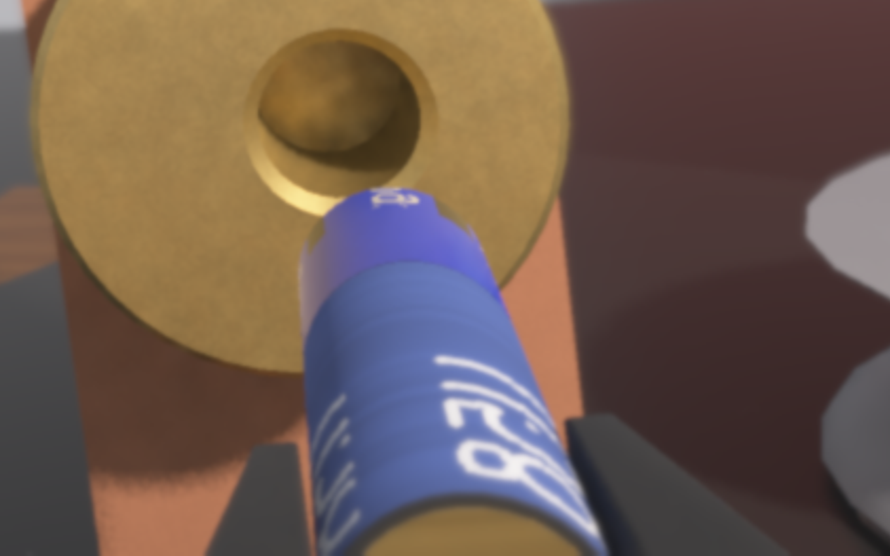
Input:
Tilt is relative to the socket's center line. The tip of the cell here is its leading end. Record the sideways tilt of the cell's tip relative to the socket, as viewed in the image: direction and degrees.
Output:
Right, 2°
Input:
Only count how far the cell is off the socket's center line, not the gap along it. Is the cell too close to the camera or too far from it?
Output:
Too far
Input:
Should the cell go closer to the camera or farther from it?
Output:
Closer
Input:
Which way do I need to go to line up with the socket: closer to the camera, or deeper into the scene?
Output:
Closer to the camera.
